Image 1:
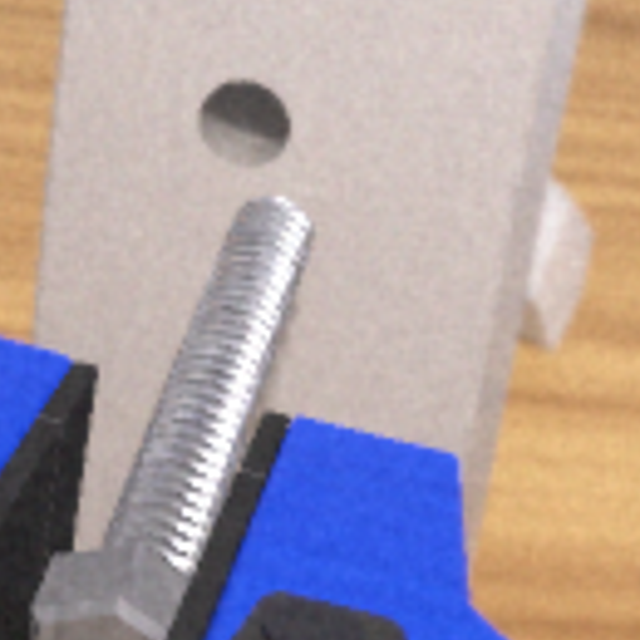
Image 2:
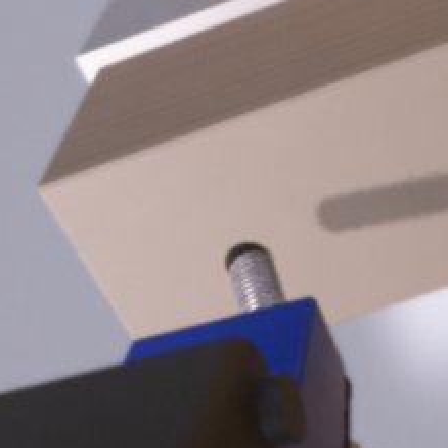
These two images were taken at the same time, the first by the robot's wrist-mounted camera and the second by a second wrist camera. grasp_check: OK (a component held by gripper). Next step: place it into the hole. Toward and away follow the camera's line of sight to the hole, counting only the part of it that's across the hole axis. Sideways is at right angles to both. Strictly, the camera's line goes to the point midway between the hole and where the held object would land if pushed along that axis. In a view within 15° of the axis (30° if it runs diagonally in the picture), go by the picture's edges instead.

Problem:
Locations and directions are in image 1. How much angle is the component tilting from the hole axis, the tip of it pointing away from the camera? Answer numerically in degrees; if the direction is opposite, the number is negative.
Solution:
-11
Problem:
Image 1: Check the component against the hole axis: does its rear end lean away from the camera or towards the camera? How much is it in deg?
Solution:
Away, 11°
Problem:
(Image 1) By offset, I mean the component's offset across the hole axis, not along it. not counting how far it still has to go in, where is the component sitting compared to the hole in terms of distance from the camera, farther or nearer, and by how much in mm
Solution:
farther, 1.6 mm
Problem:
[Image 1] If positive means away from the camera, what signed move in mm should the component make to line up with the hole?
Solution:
-1.6 mm
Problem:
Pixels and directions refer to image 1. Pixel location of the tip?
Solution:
(274, 228)
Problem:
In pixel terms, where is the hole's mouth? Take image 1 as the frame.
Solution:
(244, 124)
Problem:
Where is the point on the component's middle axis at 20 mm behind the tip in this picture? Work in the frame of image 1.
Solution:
(205, 412)
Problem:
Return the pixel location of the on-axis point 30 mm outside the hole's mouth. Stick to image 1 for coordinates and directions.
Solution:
(148, 298)
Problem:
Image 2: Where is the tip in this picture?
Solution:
(252, 270)
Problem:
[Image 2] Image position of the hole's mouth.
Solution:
(249, 262)
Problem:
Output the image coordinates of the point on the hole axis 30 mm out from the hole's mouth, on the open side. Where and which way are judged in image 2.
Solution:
(233, 408)
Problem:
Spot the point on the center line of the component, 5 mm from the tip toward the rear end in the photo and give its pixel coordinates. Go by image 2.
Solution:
(258, 290)
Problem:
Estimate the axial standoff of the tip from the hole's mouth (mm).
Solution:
10.1 mm
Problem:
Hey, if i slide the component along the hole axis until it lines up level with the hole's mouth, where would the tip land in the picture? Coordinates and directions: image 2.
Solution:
(256, 229)
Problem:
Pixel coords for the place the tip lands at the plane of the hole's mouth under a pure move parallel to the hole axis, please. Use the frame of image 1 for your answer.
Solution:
(299, 174)
